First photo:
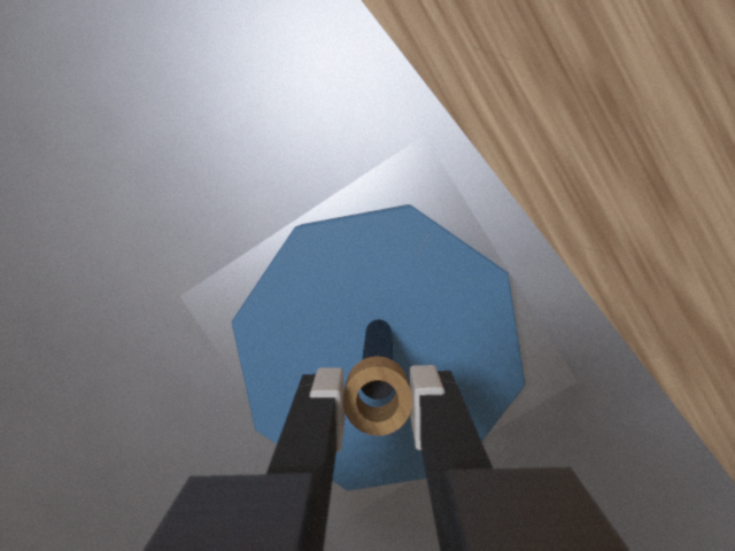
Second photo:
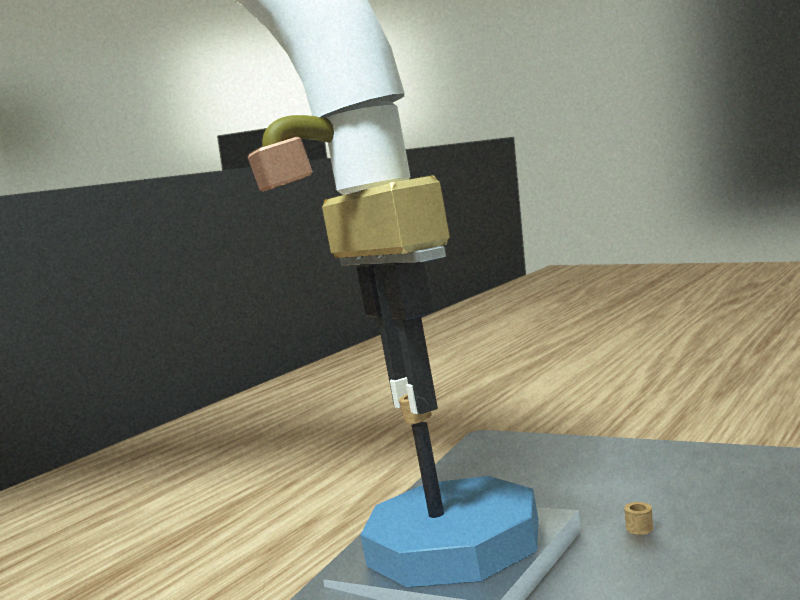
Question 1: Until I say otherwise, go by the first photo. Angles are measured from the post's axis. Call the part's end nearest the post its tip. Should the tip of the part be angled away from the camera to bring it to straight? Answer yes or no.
no
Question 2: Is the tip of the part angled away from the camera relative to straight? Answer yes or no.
yes
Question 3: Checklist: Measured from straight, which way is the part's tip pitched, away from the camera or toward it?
The tip is pitched 6° away from the camera.
